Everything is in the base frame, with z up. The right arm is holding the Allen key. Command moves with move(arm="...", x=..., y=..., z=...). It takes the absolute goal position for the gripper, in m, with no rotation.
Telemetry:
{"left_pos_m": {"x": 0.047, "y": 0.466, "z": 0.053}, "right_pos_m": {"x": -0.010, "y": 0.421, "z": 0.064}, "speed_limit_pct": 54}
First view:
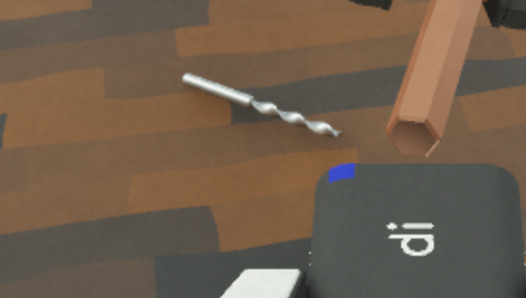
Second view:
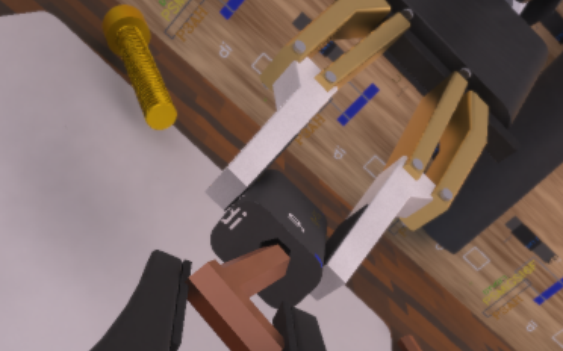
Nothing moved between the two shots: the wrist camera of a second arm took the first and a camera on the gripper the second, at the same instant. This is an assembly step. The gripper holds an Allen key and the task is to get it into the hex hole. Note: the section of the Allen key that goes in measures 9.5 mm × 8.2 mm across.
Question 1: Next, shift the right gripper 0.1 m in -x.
move(arm="right", x=-0.110, y=0.421, z=0.064)
